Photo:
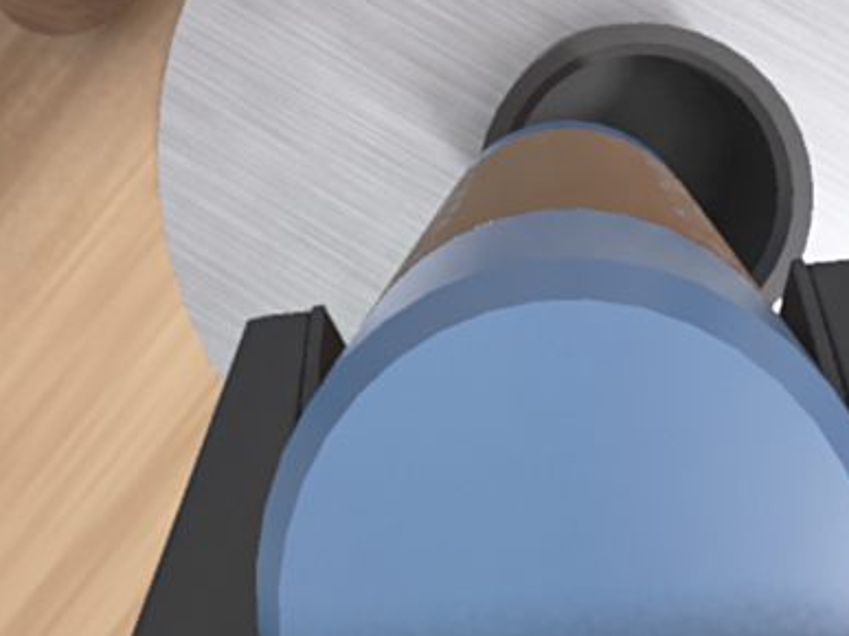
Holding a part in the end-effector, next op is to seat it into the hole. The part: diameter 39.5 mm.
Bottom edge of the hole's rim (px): (645, 330)

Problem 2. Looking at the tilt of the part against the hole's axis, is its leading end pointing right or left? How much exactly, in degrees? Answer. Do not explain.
0°
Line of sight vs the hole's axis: 11°
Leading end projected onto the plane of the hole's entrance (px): (567, 235)
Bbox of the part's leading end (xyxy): [453, 133, 684, 369]

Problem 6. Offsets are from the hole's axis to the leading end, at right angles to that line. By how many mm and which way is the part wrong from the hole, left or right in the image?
12.5 mm left

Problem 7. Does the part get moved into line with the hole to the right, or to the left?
right
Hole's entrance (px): (644, 191)
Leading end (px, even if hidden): (568, 250)
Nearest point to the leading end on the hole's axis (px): (650, 203)
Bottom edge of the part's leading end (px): (568, 370)

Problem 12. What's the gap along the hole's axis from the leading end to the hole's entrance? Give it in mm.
Can't tell exactly from nearly end-on: probably 1 to 18 mm. A side view would settle it.
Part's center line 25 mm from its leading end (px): (569, 299)
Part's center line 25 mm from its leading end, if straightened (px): (571, 298)

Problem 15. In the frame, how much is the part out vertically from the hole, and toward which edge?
7.1 mm, toward the bottom edge
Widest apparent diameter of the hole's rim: 277 px
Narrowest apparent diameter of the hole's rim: 270 px
